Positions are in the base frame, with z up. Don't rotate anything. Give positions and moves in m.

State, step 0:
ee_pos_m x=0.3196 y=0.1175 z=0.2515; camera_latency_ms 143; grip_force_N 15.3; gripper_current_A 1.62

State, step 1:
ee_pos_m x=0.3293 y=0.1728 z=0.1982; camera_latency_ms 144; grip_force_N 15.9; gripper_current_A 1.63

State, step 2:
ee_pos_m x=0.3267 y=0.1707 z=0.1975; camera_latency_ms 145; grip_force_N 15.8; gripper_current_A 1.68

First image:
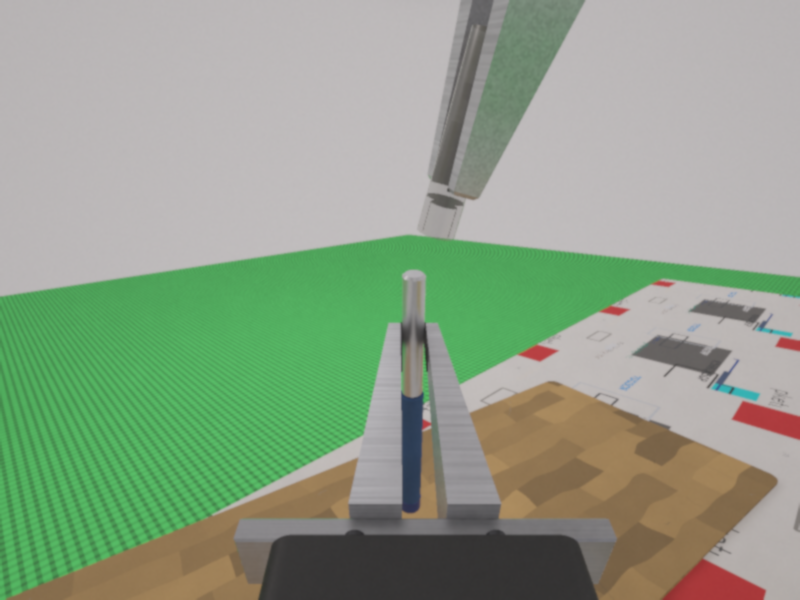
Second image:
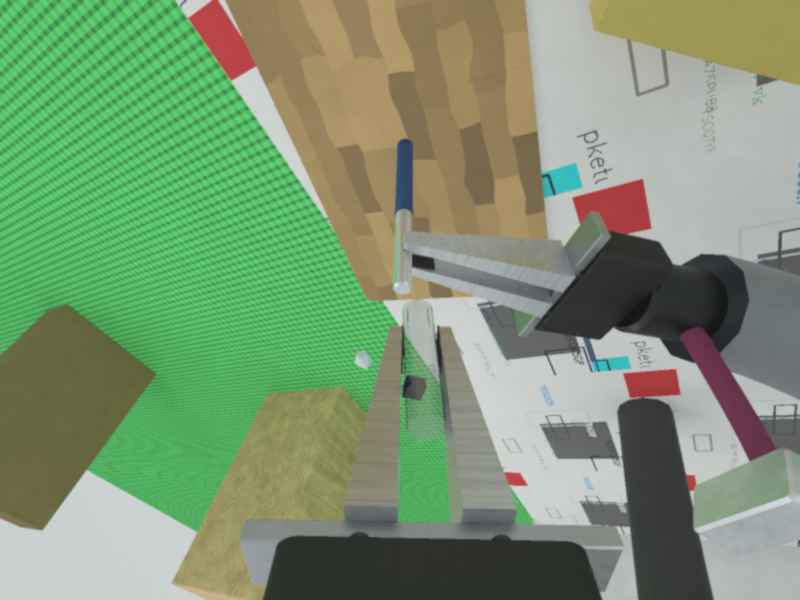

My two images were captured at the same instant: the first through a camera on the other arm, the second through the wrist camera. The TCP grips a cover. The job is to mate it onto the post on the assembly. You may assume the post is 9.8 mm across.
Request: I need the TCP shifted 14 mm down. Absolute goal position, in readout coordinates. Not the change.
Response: x=0.3267 y=0.1707 z=0.1835
